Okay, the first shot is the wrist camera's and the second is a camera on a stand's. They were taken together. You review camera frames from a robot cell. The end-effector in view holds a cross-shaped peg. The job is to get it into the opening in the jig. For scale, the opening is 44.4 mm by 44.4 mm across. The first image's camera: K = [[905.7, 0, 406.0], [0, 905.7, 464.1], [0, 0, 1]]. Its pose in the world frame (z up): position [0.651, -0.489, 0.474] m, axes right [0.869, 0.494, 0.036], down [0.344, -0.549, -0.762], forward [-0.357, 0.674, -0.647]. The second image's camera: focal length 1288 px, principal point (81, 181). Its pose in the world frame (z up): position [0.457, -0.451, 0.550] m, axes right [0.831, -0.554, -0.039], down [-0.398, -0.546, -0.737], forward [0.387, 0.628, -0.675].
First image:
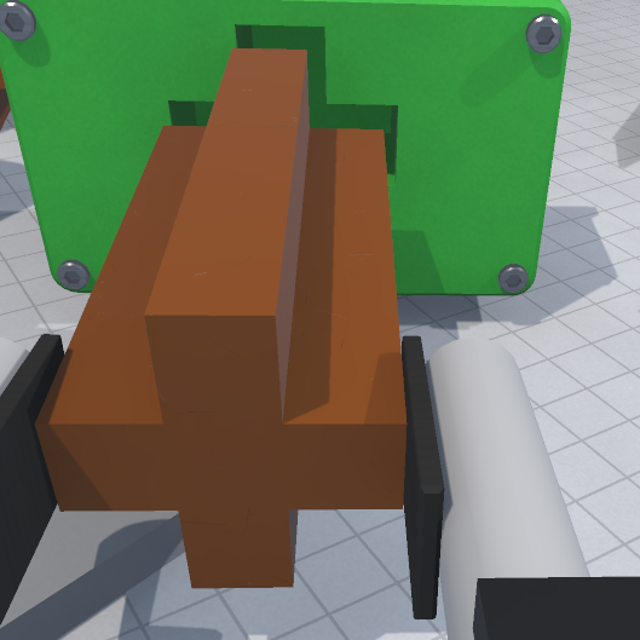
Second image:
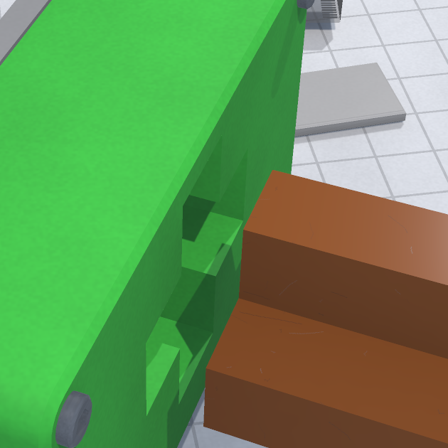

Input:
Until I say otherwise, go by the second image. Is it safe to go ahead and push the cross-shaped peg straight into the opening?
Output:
Yes. It's lined up and straight, so guide it straight in.

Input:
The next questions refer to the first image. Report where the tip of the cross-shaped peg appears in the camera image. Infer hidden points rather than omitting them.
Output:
(276, 161)

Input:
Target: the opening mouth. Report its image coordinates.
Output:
(286, 144)

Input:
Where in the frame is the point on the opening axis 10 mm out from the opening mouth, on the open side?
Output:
(283, 164)

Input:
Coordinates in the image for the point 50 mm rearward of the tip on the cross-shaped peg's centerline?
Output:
(255, 292)

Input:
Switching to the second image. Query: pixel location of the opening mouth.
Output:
(199, 275)

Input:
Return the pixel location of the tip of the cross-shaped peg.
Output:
(250, 297)

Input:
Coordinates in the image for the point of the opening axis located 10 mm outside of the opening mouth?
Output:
(261, 293)

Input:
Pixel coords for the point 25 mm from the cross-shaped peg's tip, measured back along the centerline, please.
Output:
(415, 345)

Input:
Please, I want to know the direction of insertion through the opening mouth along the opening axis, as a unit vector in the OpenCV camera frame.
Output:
[-0.91, -0.25, 0.32]

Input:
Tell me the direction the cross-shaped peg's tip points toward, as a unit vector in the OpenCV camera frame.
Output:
[-0.91, -0.25, 0.32]

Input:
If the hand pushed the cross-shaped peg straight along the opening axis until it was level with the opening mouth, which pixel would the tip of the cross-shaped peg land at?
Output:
(196, 281)

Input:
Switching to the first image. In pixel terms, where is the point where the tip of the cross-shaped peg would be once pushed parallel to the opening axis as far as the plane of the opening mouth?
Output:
(278, 144)

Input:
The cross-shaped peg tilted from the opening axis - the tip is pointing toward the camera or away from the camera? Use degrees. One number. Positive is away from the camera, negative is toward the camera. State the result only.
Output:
0
